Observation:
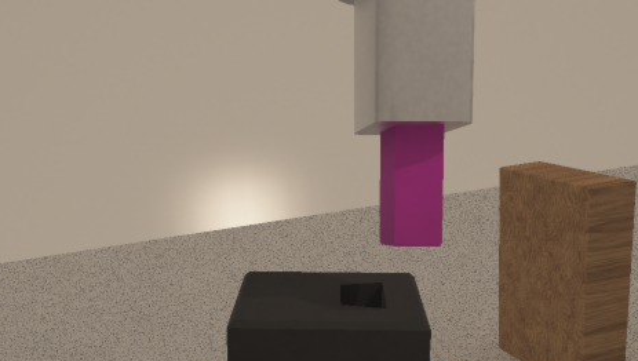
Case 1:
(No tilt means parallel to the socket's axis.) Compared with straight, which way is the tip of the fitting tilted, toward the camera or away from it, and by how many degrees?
Toward the camera, 12°

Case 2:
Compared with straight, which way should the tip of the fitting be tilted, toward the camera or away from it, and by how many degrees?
Away from the camera, 12°

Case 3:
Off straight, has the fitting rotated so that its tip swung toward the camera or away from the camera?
Toward the camera

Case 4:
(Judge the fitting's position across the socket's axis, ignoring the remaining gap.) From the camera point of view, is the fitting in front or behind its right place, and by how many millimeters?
In front, 5.4 mm

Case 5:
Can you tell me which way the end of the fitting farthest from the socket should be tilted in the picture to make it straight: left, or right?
Right

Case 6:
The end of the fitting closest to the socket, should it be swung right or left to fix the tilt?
It should be swung left.

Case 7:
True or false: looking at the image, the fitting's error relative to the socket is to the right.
True
